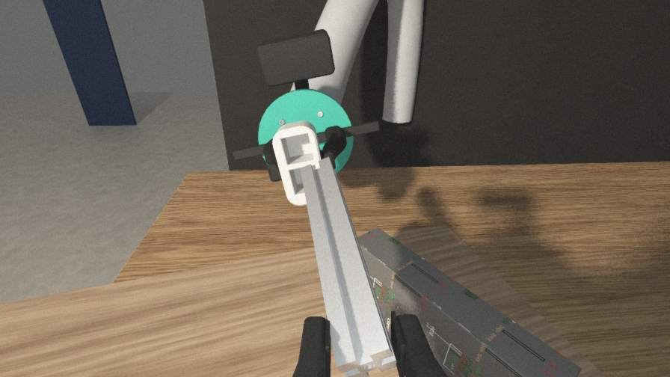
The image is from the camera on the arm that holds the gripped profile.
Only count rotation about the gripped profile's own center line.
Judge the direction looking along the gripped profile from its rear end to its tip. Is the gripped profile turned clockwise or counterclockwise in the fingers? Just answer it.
counterclockwise

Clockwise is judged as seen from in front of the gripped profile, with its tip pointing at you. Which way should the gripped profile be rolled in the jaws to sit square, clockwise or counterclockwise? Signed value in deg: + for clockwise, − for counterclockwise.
-17.6
